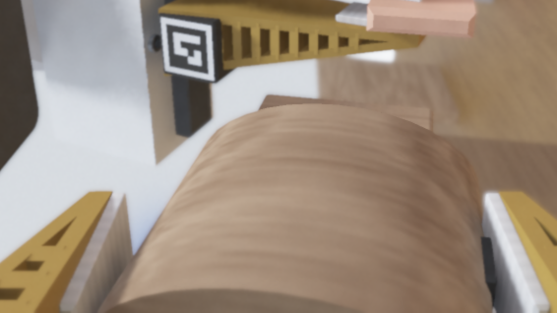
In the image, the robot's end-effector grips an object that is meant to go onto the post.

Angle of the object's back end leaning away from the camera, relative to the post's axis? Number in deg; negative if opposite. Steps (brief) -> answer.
Leading end at [346, 132]
30 mm back along its center line: [319, 237]
If it were straight, that would be at [319, 237]
The difference has a component of 0.0 px towards the camera
At about 5.58 px/mm, that's 0.0 / 5.58 = 0.0 mm
Its back end leans asin(0.0 / 30) = 0° that way
So: 0
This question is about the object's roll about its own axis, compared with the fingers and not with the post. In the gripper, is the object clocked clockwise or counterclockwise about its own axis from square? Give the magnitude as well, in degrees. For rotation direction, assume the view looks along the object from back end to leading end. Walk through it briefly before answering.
Across its leading end, its midline runs from [265, 124] to [431, 140]
Square in the fingers, that would run from [265, 124] to [431, 140]
So it's rolled about 0°
So: 0°
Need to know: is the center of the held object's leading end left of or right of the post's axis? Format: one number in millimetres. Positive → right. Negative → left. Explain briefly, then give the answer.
Leading end at [346, 132], post at [420, 24]
Gap along the axis ≈ 30.0 mm
Pushed straight on, it lands at [363, 66]
Its miss has a component of 48.8 px left
Scale that way ≈ 4.46 px/mm
Offset = 48.8 / 4.46 = 10.9 mm
So: -10.9
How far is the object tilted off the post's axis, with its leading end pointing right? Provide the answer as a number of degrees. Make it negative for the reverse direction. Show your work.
Leading end at [346, 132]
30 mm back along its center line: [319, 237]
If it were straight, that would be at [319, 237]
The difference has a component of 0.0 px left
At about 6.95 px/mm, that's 0.0 / 6.95 = 0.0 mm
Its back end leans asin(0.0 / 30) = 0° that way
So: 0
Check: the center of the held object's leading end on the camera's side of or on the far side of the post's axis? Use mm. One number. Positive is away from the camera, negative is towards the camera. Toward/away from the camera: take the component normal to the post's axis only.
12.5
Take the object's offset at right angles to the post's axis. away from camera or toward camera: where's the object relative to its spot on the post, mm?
away from camera, 12.5 mm
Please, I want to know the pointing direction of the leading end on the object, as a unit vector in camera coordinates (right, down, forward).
[0.17, -0.36, 0.92]
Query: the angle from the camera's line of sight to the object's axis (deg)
31°
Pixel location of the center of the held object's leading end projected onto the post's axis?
[416, 83]
